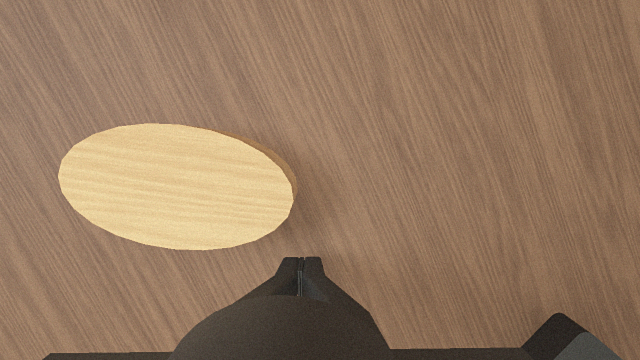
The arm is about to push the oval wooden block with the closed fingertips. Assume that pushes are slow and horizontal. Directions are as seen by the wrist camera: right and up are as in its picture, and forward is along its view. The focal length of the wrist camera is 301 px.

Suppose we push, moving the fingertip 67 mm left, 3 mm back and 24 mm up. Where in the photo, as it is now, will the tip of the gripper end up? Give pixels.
(176, 225)

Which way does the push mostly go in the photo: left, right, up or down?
left

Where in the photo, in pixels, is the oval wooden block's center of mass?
(189, 184)

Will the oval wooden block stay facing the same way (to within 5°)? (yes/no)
no
